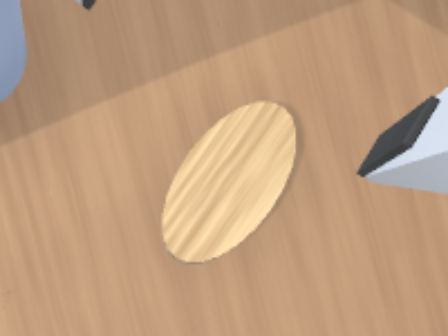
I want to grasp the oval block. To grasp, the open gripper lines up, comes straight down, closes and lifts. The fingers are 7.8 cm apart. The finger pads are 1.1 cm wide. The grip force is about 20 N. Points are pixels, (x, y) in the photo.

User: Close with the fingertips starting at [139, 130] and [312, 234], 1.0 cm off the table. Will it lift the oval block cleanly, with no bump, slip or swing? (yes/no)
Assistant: yes
